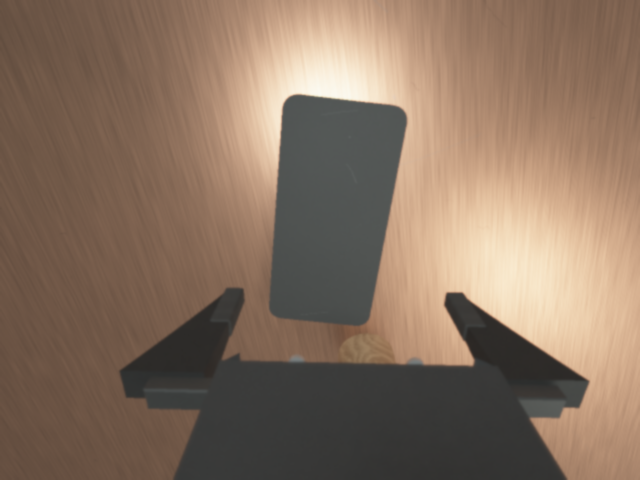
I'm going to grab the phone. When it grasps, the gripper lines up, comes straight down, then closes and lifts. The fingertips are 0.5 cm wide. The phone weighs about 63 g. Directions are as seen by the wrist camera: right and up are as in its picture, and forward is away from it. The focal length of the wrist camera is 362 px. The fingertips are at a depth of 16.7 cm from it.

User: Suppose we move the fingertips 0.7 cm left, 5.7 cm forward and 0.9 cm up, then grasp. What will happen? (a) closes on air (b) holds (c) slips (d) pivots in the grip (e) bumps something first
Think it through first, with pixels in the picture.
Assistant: Open fingertips: [252, 265] and [400, 268]
Their height above the table: 1.0 cm
Way in: clear.
Between the pads: nothing. They close 0.2 cm short of it.
Answer: a

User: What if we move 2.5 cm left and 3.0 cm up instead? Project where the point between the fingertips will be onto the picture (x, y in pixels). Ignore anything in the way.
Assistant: [289, 231]

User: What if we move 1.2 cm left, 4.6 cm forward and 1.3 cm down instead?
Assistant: [318, 305]
